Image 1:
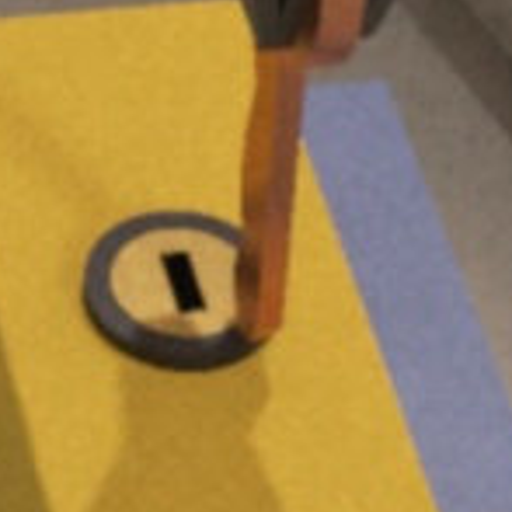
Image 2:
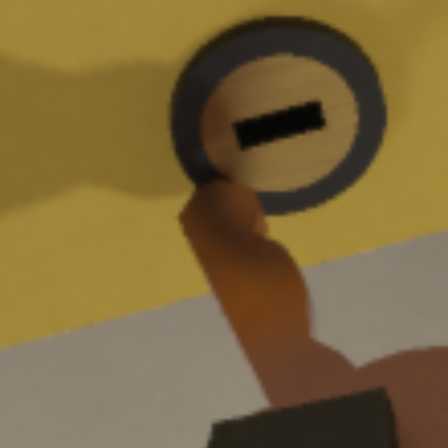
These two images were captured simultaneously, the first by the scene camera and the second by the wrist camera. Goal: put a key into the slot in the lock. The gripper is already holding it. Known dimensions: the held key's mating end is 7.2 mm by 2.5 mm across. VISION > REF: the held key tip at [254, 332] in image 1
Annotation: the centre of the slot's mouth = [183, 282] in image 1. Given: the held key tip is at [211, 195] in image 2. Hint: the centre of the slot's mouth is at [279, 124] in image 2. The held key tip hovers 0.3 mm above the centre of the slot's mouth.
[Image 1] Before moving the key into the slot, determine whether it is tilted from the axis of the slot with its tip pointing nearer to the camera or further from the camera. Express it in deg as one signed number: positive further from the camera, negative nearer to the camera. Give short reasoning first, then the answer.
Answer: If it were straight, the key would be seen about 44° from end-on
It's seen about 53° from end-on
Its rear end leans 53 - 44 = 9° further from the camera, so its tip points nearer to the camera
=> -9
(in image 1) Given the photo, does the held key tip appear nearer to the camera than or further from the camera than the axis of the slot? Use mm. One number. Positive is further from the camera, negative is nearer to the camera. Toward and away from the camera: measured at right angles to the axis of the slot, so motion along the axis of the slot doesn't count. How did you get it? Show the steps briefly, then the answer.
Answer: Image 1: tip at [254, 332], slot at [183, 282]
Image 2: tip at [211, 195], slot at [279, 124]
Let g be the gap along the axis, d the offset away from image 1's camera, and s the offset to the right in image 1
s ≈ 7.0 mm
In image 1 it looks -3.4 mm out along the axis: 0.7 g + 0.71 d - 0.01 s = -3.4
In image 2 it looks -7.1 mm across the axis (right is positive): 0.94 d - 0.33 s = -7.1
Solving: g = 0.4 mm, d = -5.1 mm
=> -5.1
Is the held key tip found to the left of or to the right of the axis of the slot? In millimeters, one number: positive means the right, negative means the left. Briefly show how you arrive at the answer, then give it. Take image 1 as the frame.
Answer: Tip at [254, 332], slot at [183, 282]
Gap along the axis ≈ 0.3 mm
Pushed straight in, it lands at [253, 334]
Its miss has a component of 77.8 px to the right
Scale that way ≈ 11.08 px/mm
Offset = 77.8 / 11.08 = 7.0 mm
=> +7.0
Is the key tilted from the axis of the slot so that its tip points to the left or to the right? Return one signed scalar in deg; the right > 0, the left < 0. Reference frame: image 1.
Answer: +4
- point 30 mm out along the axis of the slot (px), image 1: [220, 23]
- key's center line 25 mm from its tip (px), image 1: [274, 90]
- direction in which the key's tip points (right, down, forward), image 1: [-0.06, 0.66, 0.74]
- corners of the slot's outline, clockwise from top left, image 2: [231, 122], [319, 98], [327, 127], [240, 150]
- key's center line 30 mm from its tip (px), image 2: [317, 392]
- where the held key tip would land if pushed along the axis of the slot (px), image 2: [211, 193]
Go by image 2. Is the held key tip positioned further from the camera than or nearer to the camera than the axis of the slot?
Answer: further
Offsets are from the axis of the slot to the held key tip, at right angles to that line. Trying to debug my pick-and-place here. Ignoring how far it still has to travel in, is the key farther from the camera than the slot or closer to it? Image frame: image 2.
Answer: Farther
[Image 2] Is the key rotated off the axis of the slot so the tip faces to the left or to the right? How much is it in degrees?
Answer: left, 10°
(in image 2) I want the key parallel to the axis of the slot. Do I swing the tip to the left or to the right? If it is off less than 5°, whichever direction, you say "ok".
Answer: right
